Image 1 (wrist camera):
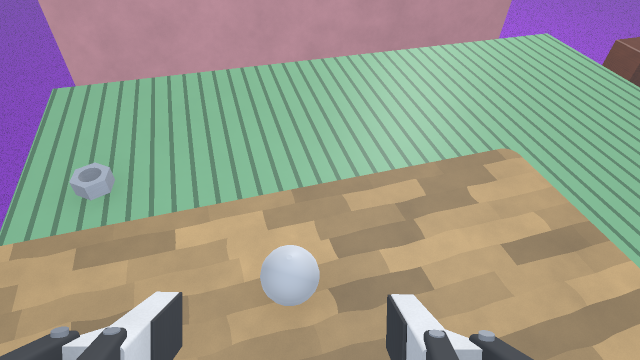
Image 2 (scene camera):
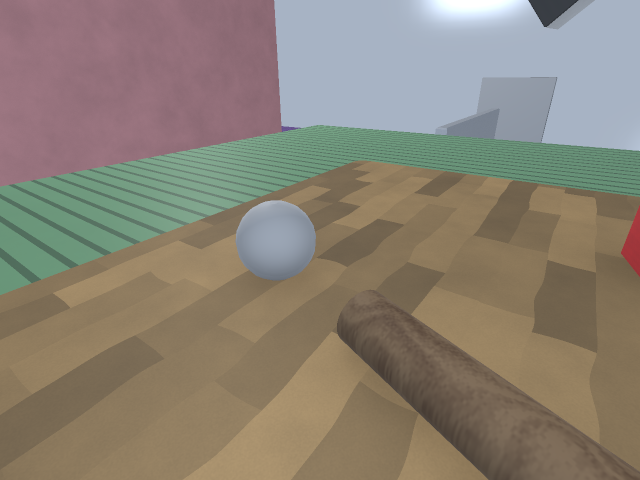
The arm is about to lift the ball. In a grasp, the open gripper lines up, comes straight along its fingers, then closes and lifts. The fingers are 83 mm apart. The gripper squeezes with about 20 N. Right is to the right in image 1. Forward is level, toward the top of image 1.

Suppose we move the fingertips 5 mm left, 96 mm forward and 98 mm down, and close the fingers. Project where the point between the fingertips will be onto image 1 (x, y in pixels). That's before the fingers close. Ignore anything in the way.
(291, 263)

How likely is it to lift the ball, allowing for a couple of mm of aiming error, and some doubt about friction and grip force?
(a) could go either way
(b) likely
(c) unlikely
b
